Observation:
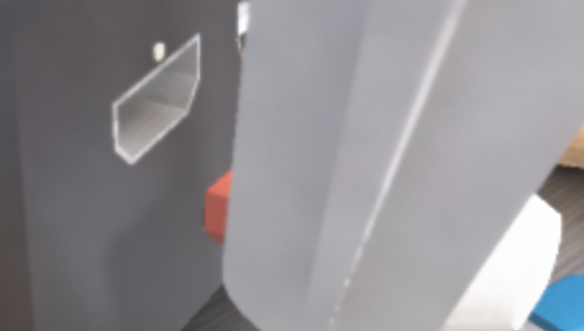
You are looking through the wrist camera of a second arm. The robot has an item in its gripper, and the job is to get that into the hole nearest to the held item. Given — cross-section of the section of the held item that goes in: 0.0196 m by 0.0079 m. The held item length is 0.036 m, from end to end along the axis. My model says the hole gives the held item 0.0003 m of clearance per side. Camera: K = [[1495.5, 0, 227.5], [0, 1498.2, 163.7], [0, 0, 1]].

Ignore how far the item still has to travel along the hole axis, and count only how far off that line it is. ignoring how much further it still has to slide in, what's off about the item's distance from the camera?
it's too close
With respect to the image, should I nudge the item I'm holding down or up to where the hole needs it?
up
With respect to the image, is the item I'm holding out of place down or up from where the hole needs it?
down
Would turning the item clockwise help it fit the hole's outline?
No.
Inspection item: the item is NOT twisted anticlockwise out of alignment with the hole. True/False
True
